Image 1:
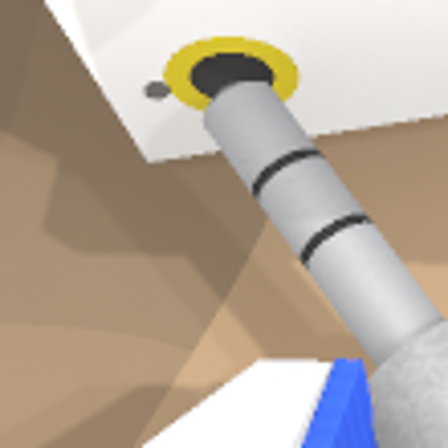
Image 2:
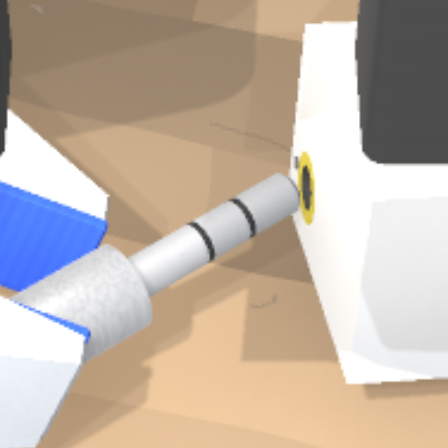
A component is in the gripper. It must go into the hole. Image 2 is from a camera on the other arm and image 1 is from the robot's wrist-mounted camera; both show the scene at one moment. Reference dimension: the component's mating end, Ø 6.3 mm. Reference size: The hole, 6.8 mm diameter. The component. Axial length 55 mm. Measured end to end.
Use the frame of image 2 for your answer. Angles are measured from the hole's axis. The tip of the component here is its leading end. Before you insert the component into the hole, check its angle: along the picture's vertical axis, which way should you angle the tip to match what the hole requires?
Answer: Down

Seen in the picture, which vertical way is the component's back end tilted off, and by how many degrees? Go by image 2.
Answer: Down, 24°

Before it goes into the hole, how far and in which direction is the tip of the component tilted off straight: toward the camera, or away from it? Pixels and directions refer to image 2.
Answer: 17° away from the camera
